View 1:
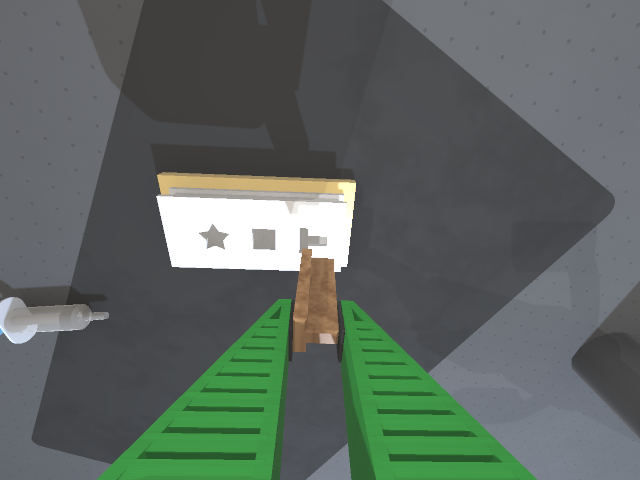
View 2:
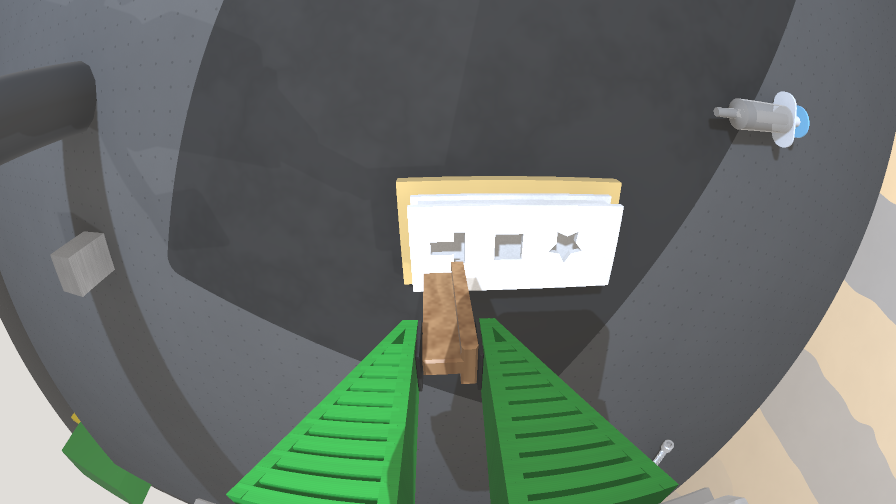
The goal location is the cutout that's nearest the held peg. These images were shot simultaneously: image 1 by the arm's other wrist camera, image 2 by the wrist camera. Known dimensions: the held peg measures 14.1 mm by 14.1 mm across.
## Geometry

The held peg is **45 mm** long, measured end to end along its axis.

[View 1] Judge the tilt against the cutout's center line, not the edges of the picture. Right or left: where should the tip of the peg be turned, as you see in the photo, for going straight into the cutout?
left
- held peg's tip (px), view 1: [317, 262]
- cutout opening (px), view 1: [313, 241]
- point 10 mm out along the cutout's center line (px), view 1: [313, 250]
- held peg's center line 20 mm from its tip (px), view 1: [316, 289]
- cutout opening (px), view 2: [447, 248]
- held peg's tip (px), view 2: [443, 278]
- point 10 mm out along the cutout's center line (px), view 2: [448, 259]
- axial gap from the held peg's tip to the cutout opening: 22.7 mm
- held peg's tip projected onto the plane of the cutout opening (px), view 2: [443, 249]
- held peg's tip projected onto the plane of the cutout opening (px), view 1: [316, 240]
